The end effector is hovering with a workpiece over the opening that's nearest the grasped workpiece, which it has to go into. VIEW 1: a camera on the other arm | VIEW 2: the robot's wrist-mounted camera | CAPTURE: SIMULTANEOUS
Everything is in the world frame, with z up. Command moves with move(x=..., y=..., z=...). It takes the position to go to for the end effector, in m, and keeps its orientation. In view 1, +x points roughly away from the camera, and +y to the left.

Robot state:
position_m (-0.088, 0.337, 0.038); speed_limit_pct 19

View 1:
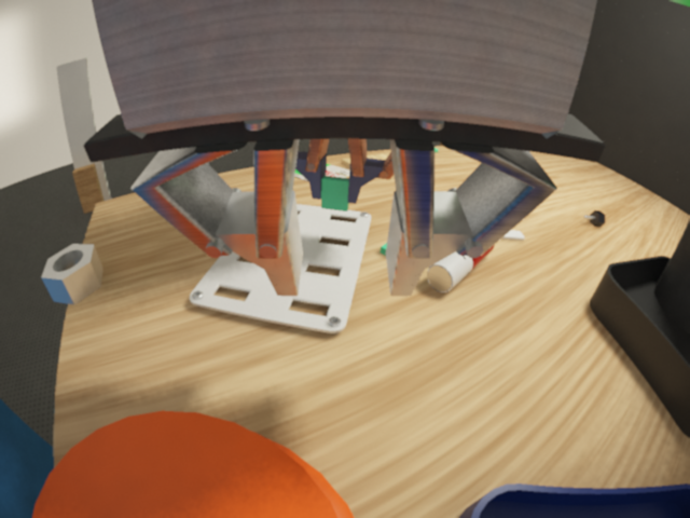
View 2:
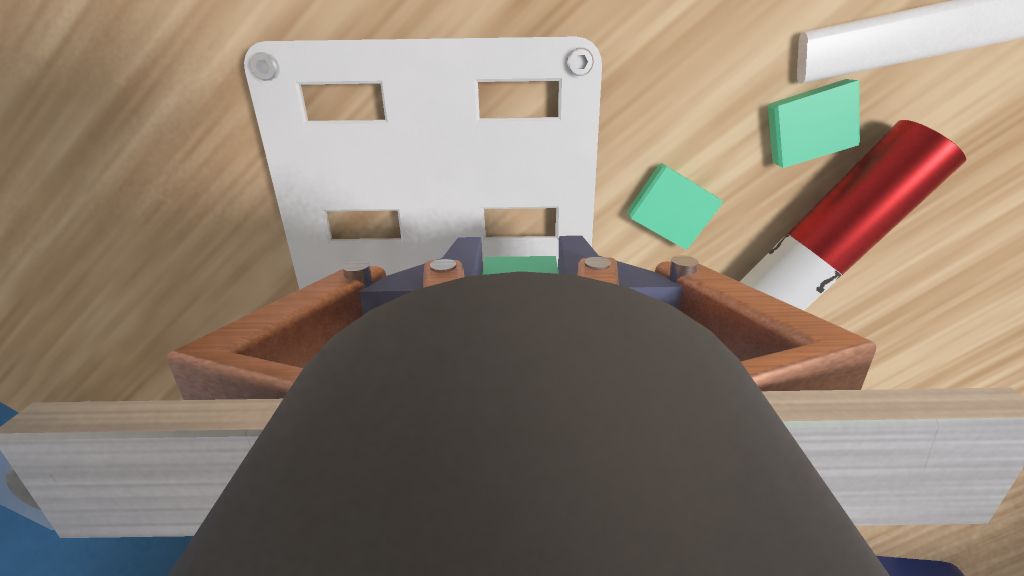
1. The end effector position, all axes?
(-0.088, 0.337, 0.038)
